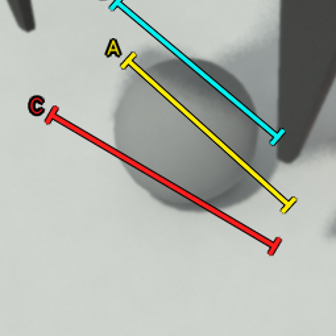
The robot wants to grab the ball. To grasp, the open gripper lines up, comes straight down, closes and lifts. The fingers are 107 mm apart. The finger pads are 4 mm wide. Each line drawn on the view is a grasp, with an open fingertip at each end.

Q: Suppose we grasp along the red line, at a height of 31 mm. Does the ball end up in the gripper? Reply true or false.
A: false
